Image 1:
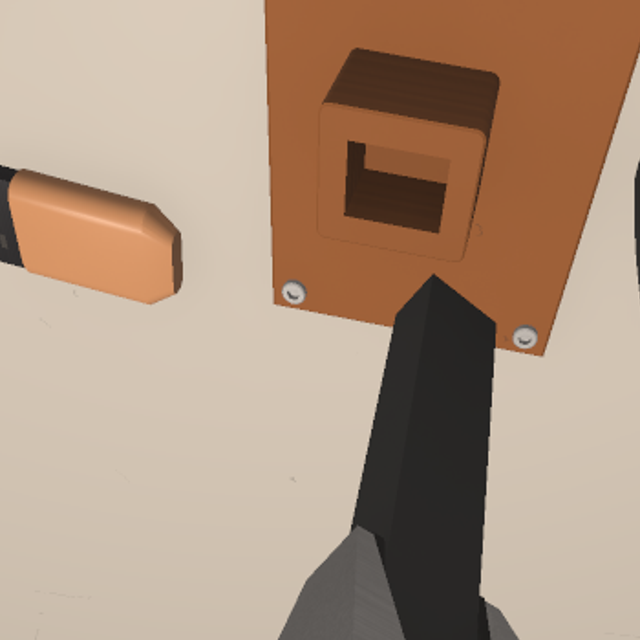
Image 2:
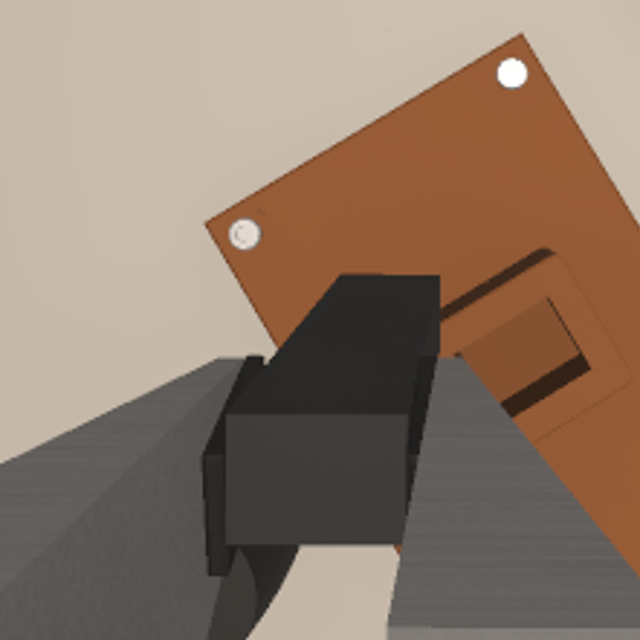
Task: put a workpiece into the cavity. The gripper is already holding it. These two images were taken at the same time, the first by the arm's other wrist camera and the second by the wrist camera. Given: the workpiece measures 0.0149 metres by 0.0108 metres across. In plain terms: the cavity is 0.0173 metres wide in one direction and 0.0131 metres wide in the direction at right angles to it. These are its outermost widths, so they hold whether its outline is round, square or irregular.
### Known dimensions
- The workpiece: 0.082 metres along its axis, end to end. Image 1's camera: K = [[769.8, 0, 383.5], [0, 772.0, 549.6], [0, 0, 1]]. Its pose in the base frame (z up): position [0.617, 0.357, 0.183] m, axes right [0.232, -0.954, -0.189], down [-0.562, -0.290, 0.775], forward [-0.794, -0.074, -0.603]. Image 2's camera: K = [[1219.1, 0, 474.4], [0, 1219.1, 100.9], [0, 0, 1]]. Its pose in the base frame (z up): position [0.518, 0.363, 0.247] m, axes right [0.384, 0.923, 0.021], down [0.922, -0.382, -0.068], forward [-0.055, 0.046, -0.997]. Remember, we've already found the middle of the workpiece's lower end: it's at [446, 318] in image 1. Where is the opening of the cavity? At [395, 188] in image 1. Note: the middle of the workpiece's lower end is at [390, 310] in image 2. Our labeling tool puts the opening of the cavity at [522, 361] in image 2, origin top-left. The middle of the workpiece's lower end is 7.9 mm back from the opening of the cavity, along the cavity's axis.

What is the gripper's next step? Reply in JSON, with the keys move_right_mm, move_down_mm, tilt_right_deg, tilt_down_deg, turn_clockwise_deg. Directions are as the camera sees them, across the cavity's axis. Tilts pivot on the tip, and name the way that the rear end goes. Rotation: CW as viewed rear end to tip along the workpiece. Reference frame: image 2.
{"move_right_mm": 20.2, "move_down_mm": 8.7, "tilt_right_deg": 1, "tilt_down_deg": -4, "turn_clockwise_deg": -31}
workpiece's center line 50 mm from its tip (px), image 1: [418, 519]
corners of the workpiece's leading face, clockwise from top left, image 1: [433, 272], [496, 322], [457, 359], [395, 313]
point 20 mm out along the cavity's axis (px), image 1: [372, 252]
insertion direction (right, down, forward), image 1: [0.19, -0.77, 0.60]
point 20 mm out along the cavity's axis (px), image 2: [531, 382]
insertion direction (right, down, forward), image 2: [-0.02, 0.07, 1.00]
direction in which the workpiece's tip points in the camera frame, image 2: [0.01, 0.00, 1.00]
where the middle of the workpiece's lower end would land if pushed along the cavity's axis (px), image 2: [392, 305]
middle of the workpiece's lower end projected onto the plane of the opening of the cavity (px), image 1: [451, 293]
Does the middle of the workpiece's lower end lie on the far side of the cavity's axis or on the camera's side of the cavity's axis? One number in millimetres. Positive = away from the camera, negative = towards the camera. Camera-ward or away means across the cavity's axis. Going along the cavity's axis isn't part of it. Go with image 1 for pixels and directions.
16.1
